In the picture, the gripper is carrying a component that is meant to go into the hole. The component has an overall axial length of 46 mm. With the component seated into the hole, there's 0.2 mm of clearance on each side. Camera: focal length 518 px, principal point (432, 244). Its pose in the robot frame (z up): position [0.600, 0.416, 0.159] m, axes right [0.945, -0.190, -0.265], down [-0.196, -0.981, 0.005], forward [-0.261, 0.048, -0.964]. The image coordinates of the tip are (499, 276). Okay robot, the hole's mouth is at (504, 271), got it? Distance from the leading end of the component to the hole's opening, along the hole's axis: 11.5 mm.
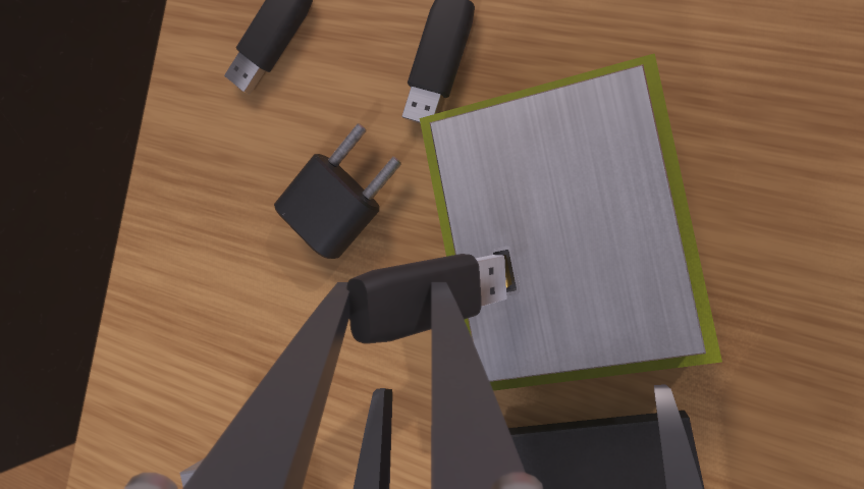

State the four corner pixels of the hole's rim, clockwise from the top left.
(492, 252), (508, 249), (517, 290), (500, 293)
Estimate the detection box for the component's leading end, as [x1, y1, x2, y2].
[492, 254, 507, 299]
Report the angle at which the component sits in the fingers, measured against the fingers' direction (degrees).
50 degrees
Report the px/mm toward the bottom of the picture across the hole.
3.4
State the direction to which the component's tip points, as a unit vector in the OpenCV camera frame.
[0.75, -0.12, 0.65]
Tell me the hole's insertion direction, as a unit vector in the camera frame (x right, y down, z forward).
[0.27, 0.00, 0.96]
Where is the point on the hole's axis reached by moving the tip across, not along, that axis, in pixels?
(499, 273)
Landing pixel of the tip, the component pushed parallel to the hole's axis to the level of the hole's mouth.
(505, 274)
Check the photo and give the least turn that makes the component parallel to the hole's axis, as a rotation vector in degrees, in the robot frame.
[0, 34, 0]
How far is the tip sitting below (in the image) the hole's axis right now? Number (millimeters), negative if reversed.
1
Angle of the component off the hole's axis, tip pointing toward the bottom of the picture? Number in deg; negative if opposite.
-7
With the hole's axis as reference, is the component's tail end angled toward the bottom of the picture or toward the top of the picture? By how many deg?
Down, 7 degrees
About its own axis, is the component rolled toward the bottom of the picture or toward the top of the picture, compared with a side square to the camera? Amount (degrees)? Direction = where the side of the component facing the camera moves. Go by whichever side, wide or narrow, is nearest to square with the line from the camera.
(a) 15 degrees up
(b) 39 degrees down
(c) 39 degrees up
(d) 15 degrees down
d
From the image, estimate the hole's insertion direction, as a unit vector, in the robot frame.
[0.00, 0.00, -1.00]
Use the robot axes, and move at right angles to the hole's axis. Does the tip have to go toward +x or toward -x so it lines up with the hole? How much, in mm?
0 mm
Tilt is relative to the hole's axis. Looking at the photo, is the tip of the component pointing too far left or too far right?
It's pointing too far right.
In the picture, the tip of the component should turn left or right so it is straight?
left
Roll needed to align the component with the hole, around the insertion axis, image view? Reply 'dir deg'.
ccw 11
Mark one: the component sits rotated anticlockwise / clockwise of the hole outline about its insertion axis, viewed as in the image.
clockwise
